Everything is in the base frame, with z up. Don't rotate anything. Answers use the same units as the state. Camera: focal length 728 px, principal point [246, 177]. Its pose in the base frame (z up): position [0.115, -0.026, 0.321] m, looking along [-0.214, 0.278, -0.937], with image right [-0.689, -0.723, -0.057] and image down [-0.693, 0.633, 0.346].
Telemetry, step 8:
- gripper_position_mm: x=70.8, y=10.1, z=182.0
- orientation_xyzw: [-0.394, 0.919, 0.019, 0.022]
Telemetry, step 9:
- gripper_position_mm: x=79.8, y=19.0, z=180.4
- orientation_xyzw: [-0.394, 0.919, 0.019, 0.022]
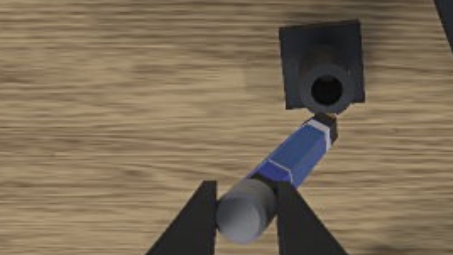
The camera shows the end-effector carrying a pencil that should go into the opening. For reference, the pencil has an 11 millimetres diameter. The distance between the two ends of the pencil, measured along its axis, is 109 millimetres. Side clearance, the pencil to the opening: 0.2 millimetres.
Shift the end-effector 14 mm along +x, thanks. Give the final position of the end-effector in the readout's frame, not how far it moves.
x=93.8, y=19.0, z=180.4
